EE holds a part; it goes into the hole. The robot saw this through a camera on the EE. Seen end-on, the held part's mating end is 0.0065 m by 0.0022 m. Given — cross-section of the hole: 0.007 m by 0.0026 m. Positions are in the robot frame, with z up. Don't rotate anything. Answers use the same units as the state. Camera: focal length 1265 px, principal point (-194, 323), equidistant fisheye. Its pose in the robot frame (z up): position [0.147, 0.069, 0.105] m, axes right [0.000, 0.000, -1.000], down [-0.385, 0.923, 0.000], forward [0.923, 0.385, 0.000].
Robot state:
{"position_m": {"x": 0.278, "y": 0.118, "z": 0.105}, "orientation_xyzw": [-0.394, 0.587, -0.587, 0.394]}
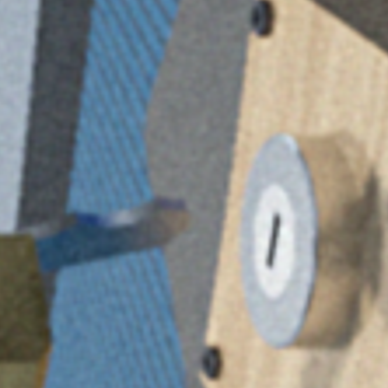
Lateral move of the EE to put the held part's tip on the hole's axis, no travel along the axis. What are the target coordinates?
{"x": 0.279, "y": 0.121, "z": 0.105}

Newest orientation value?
[-0.394, 0.587, -0.587, 0.394]
